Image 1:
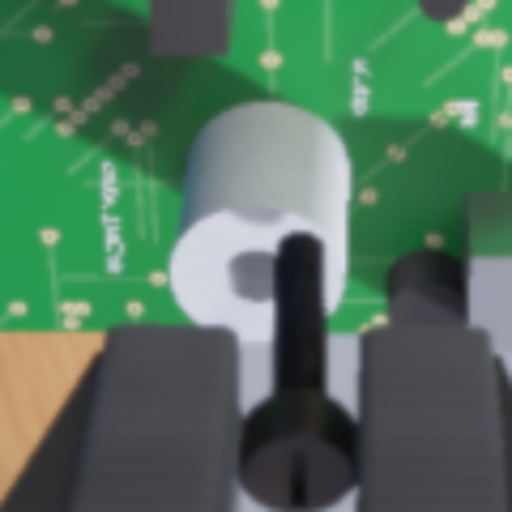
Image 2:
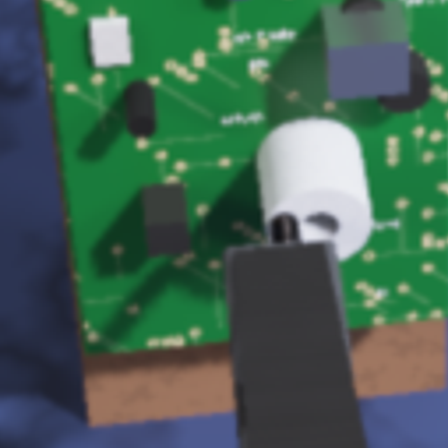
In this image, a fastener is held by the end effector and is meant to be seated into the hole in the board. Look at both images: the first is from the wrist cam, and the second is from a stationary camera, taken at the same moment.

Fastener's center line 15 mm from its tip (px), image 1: (299, 401)
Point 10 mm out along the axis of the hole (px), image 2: (327, 281)
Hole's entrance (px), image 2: (319, 227)
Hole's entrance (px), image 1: (257, 276)
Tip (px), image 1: (300, 249)
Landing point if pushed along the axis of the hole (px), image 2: (282, 210)
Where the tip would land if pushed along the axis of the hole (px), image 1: (301, 229)
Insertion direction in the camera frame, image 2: [-0.18, -0.67, 0.72]
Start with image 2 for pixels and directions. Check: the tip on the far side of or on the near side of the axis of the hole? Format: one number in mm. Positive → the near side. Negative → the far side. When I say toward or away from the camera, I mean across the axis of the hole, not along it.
4
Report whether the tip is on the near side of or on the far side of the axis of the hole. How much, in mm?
4 mm to the near side
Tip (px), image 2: (284, 222)
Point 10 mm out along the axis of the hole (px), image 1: (247, 372)
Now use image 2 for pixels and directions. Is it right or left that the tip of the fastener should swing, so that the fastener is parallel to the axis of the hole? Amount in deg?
Can't tell exactly from this view: somewhere between 11° left and 17° right. I'd look again from closer, or from another side.
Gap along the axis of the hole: 2 mm
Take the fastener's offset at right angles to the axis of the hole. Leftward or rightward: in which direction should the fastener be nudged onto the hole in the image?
Rightward
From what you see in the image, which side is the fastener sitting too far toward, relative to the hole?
The left
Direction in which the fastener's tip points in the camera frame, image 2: [-0.17, -0.64, 0.74]
